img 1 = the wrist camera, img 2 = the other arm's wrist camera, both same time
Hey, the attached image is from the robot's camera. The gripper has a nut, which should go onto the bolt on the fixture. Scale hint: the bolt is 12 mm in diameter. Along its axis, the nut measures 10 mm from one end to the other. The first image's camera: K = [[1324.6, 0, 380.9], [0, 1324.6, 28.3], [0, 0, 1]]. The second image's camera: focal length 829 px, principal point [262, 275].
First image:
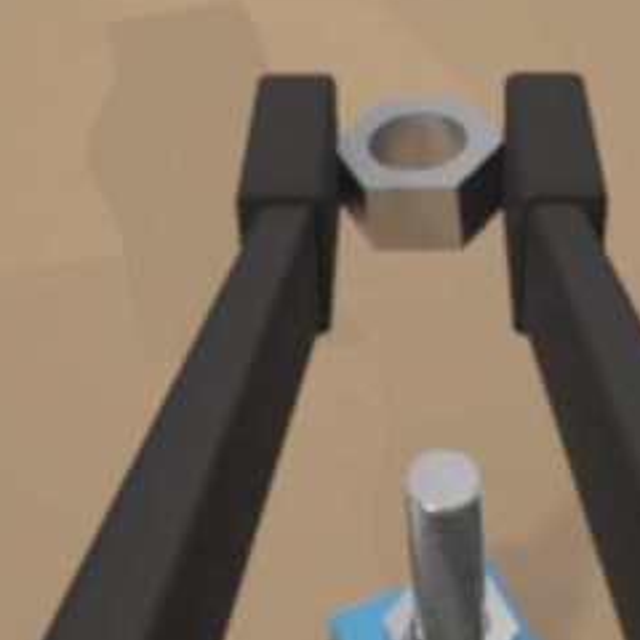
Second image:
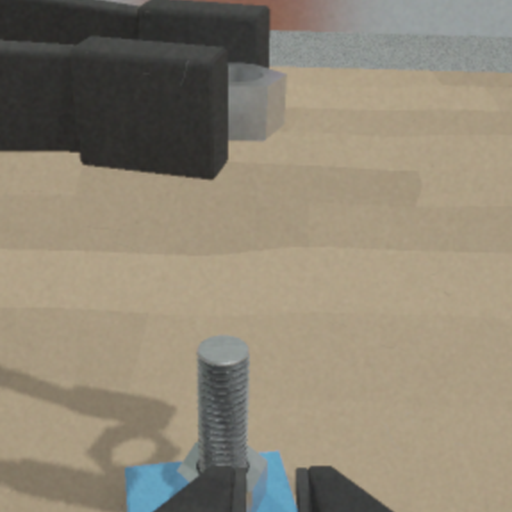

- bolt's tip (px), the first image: [443, 478]
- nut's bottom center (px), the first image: [424, 204]
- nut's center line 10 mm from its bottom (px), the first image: [417, 142]
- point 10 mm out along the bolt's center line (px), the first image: [440, 431]
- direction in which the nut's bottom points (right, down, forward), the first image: [0.11, 0.86, 0.50]
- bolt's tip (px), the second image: [223, 348]
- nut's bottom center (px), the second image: [227, 127]
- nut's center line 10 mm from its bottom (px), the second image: [229, 75]
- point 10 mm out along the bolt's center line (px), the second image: [223, 310]
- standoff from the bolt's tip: 51.2 mm
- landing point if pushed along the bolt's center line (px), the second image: [226, 347]
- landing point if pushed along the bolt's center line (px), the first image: [439, 475]
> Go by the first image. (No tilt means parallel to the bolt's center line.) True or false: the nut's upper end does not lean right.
true
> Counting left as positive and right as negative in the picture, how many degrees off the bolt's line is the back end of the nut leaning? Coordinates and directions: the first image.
3°
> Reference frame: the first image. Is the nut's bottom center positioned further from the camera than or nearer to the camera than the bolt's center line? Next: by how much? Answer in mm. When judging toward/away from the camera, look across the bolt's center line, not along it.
further, 0.6 mm
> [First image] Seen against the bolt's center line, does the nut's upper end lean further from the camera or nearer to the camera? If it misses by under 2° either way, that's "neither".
neither
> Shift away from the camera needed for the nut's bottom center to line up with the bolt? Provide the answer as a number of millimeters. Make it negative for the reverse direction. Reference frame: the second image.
-0.4
